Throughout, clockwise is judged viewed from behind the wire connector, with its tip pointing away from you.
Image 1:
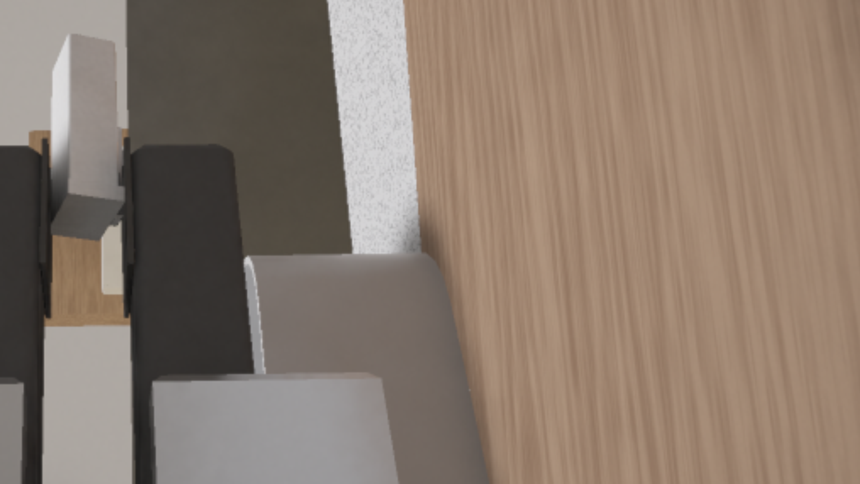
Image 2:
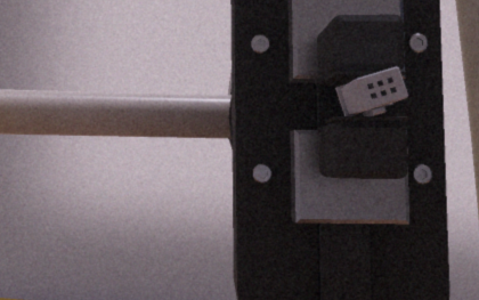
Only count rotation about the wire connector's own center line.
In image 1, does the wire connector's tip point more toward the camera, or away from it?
away
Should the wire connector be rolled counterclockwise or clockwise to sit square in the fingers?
counterclockwise
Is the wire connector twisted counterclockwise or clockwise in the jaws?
clockwise
